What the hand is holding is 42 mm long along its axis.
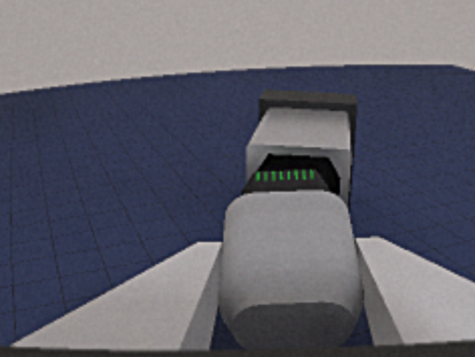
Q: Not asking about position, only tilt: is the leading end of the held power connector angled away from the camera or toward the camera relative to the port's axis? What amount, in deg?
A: toward, 11°
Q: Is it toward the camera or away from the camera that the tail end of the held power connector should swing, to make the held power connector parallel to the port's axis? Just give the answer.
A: toward
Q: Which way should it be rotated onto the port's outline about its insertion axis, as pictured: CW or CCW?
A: CW
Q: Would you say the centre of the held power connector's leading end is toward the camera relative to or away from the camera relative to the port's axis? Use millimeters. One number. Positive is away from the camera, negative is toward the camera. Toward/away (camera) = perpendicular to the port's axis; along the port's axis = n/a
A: 2
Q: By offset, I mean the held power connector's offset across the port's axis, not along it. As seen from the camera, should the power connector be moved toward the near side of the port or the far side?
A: near
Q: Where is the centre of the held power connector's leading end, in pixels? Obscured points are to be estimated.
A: [285, 192]
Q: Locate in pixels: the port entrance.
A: [297, 180]
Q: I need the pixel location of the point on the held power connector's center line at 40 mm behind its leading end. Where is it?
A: [292, 322]
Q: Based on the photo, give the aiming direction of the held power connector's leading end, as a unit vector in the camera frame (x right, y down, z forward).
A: [-0.04, -0.61, 0.79]
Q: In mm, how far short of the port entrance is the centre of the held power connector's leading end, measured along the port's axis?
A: 3 mm
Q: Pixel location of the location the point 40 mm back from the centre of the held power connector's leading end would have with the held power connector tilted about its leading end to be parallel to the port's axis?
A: [263, 281]
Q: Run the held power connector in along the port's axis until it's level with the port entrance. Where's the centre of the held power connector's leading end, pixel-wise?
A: [286, 187]
